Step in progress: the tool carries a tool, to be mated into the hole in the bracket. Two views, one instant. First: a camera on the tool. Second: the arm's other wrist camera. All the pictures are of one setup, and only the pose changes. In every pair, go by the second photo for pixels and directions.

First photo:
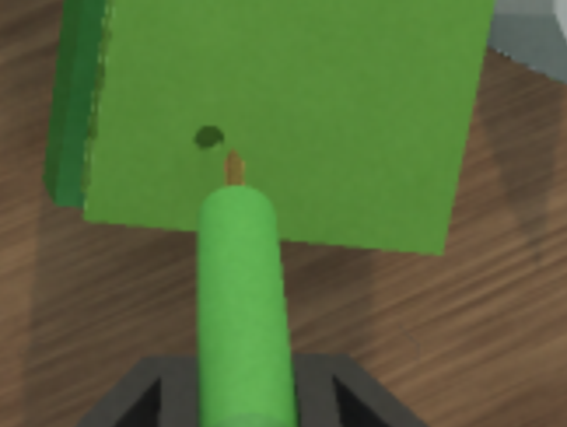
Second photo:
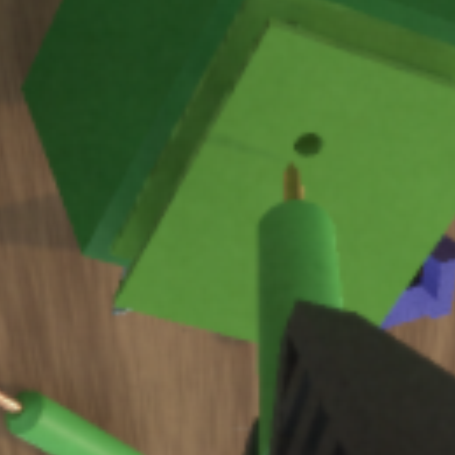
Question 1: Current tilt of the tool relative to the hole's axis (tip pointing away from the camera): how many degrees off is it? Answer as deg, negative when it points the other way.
11
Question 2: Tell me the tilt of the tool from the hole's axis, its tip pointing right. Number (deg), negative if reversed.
5
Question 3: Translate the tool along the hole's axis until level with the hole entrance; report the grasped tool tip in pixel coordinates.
(290, 161)

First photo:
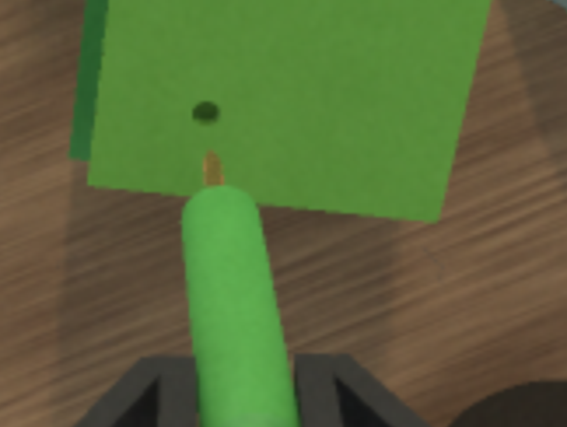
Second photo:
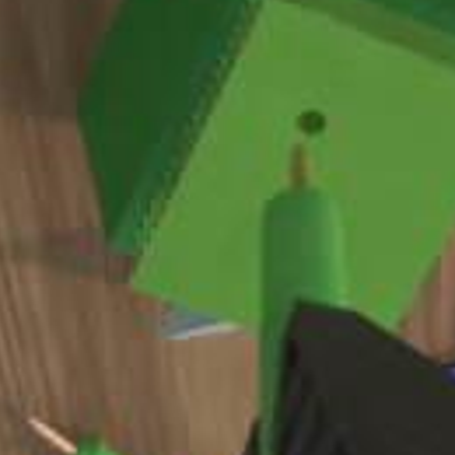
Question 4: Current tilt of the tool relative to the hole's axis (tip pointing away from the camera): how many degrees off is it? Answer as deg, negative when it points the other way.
-2
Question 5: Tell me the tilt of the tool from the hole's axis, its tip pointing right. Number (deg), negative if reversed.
1
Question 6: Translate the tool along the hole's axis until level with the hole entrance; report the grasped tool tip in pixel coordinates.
(296, 121)

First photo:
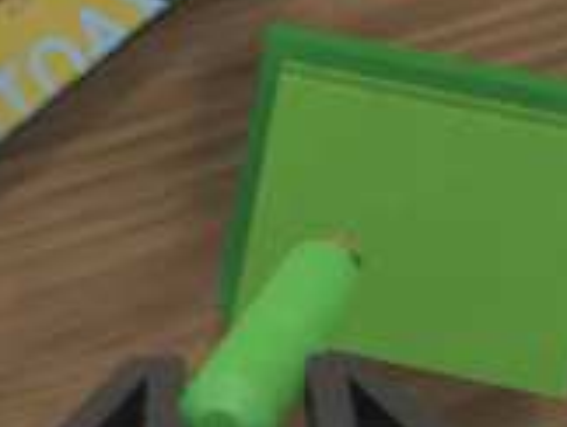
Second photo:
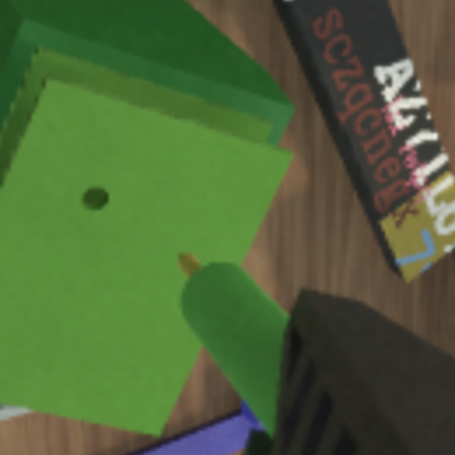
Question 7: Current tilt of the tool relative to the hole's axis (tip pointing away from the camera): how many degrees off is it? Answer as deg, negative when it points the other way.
10
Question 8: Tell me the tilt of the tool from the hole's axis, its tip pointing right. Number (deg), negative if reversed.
-6
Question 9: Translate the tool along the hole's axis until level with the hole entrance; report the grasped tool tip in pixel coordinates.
(158, 204)

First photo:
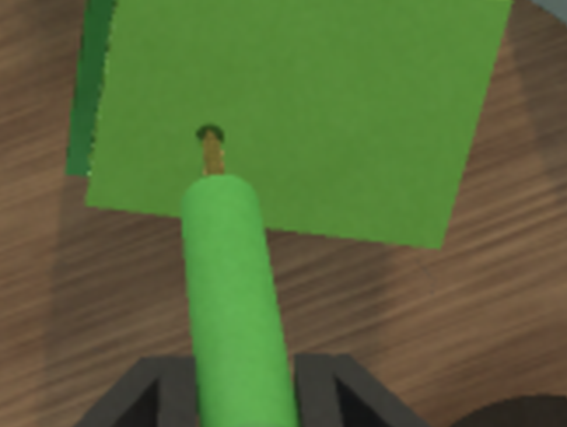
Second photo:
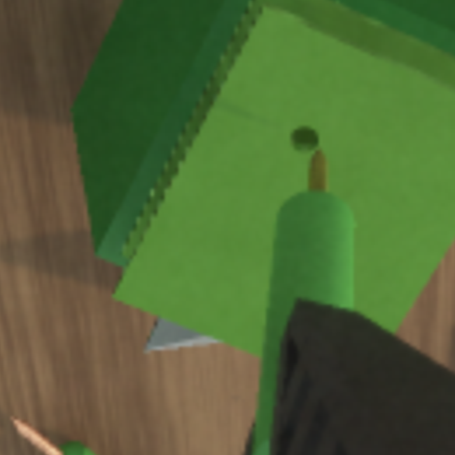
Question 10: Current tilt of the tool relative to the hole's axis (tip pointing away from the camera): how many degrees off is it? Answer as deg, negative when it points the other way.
-1
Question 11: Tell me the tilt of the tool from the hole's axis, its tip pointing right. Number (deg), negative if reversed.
2
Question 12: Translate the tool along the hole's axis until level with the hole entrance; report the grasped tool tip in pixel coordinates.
(319, 142)

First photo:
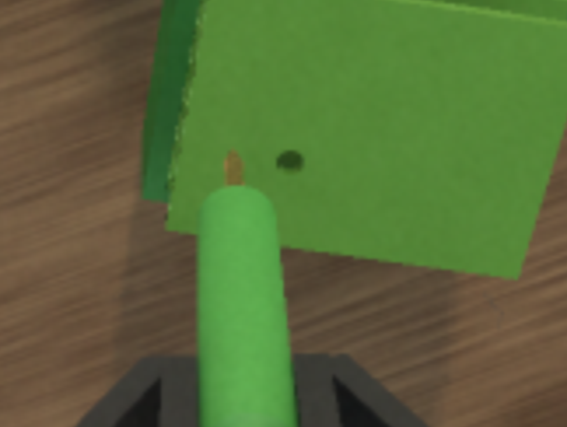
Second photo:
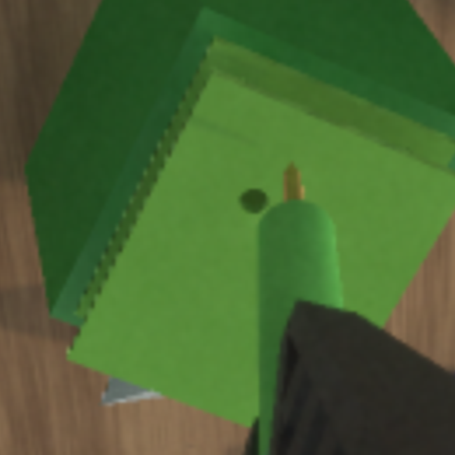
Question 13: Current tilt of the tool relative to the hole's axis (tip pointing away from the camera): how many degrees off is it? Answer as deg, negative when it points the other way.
0
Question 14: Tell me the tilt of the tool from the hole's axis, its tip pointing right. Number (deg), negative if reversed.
0
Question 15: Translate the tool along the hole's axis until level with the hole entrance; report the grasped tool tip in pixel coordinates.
(290, 157)

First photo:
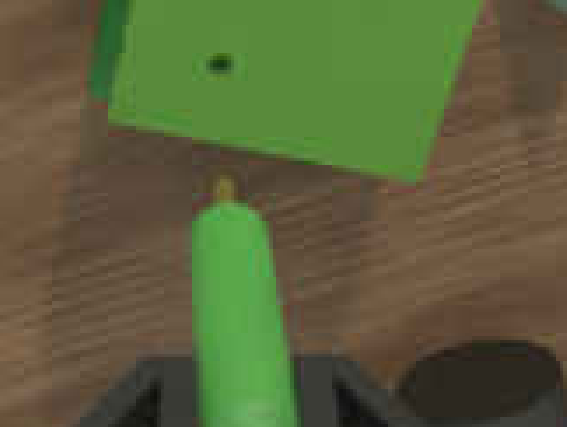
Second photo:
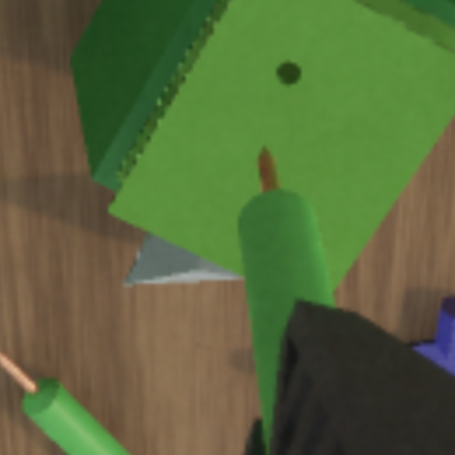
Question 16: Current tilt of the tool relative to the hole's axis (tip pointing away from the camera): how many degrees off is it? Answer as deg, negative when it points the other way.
-3
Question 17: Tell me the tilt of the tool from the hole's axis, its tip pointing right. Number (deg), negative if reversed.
-6
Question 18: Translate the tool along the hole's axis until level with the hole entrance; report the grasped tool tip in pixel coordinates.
(266, 66)
